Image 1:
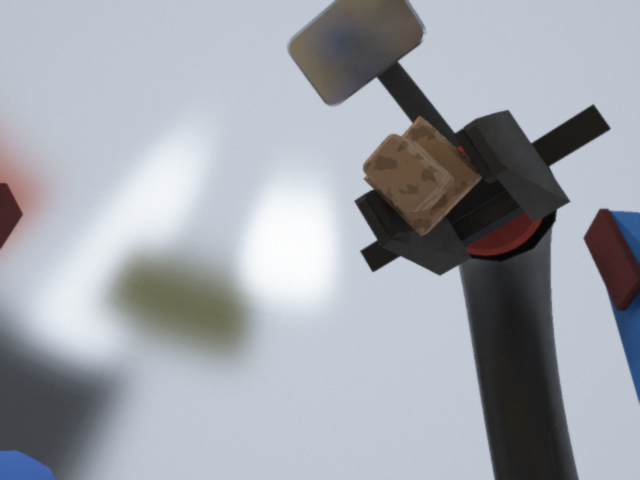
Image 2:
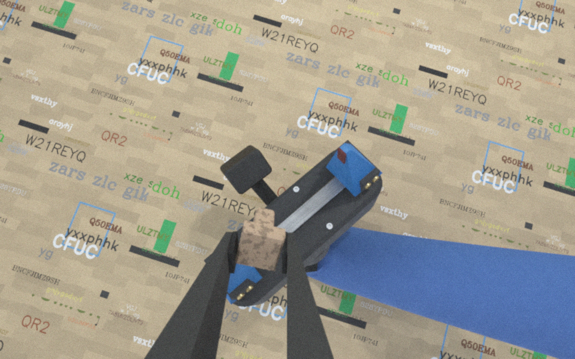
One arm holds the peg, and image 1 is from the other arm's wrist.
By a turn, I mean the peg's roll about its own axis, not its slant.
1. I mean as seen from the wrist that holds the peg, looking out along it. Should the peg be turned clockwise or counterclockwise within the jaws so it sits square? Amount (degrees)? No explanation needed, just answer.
counterclockwise, 14 deg

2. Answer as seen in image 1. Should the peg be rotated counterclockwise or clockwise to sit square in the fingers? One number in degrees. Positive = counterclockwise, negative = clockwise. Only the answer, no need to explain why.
-14

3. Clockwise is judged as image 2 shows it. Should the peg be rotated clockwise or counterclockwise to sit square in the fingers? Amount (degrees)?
counterclockwise, 14 deg
